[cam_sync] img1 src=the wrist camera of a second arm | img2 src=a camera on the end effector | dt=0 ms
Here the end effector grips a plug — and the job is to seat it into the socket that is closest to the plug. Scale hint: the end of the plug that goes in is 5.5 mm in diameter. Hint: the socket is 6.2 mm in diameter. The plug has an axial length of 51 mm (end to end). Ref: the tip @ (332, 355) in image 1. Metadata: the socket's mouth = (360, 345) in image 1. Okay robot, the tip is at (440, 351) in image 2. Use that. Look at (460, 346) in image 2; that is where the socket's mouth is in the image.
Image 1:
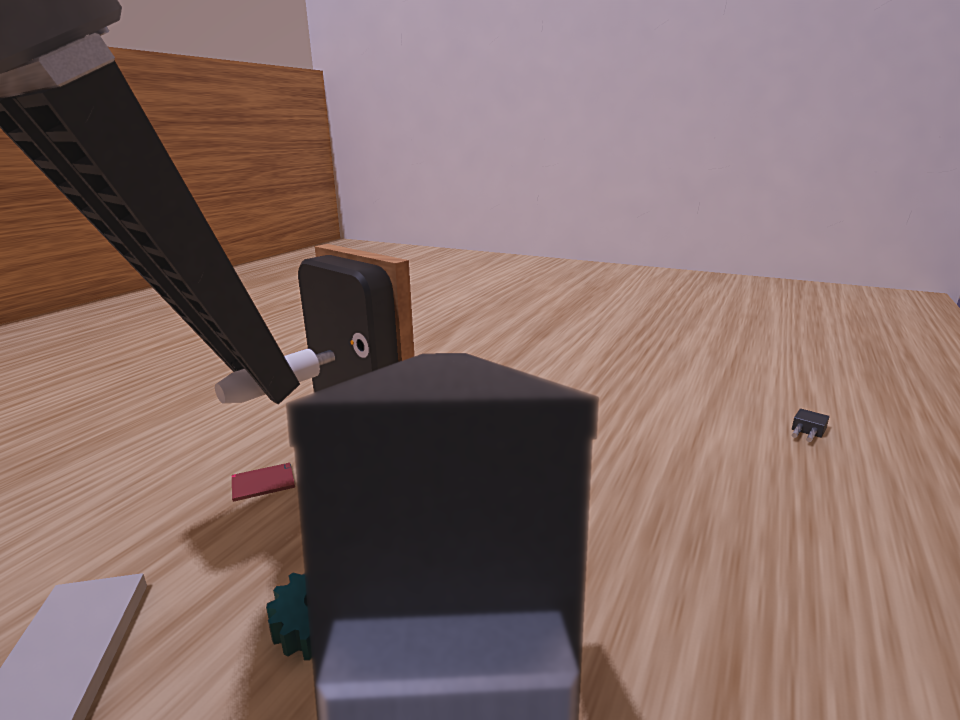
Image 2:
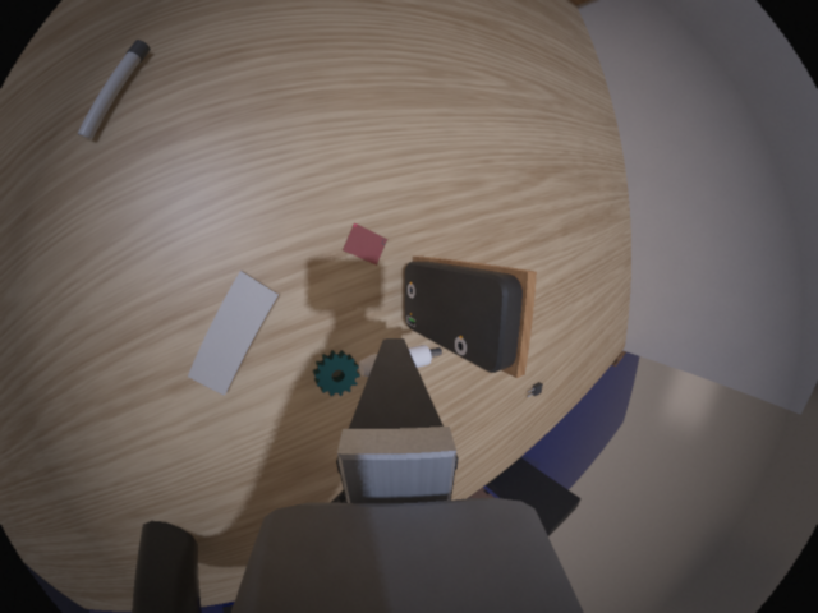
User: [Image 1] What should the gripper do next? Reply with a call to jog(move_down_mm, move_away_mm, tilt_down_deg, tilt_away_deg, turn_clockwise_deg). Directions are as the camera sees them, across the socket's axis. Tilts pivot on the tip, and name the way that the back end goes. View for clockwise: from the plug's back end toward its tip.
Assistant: jog(-0.3, 0.0, 0, 0, 0)
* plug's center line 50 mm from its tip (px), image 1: (223, 392)
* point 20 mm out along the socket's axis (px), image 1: (323, 357)
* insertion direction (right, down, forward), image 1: [0.67, -0.29, 0.68]
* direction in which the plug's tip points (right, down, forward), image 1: [0.67, -0.29, 0.68]
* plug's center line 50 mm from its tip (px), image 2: (363, 368)
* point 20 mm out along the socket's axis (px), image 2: (434, 352)
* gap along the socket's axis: 15 mm
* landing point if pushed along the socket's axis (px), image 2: (460, 346)
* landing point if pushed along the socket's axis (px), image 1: (360, 345)
